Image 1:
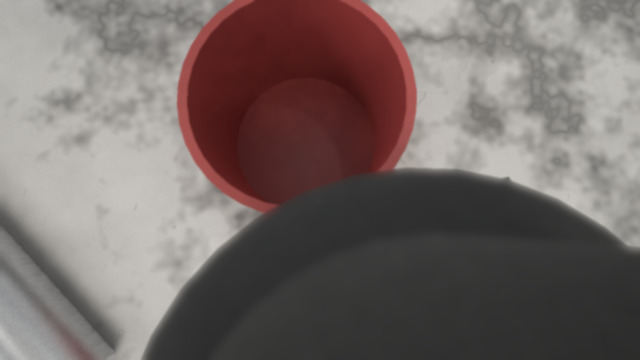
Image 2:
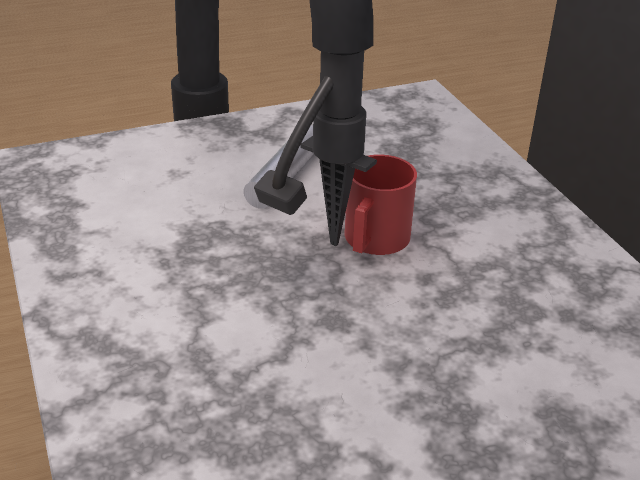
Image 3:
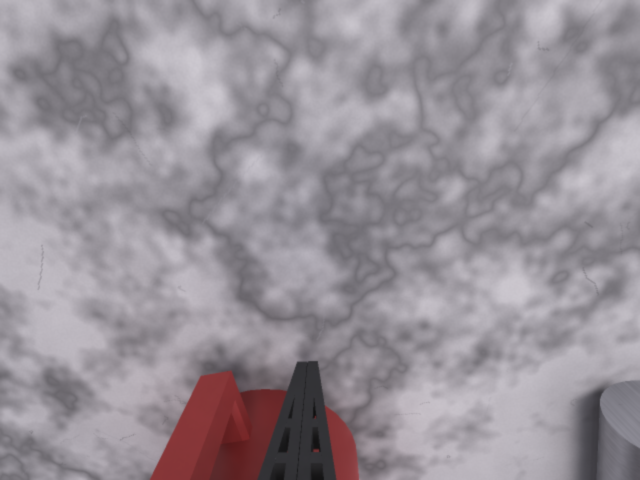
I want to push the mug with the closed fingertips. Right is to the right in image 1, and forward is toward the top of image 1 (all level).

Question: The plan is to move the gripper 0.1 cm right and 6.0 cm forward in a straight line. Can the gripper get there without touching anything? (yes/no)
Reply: no
